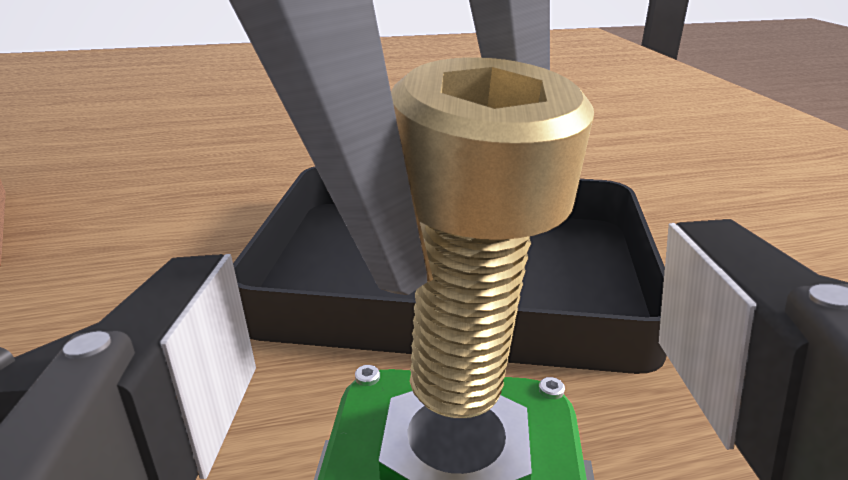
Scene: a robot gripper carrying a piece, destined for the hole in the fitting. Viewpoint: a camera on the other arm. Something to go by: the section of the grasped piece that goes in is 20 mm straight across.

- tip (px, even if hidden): (456, 383)
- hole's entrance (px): (456, 433)
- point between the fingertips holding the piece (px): (476, 242)
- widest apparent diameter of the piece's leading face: 86 px
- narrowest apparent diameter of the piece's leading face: 64 px
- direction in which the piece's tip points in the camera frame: [-0.06, 0.82, 0.56]
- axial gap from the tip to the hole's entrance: 10 mm
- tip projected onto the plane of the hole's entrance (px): (454, 417)
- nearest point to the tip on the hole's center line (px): (458, 398)

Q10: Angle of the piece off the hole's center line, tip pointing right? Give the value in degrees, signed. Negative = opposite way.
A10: -3.3

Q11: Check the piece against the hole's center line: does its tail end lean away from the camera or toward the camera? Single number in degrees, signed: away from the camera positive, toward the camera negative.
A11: -4.3

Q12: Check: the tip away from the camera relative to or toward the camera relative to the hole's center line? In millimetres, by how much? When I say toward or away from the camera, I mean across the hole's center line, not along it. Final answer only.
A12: away, 4 mm

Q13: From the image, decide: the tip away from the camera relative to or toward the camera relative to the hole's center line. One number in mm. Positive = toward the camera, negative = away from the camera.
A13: -4
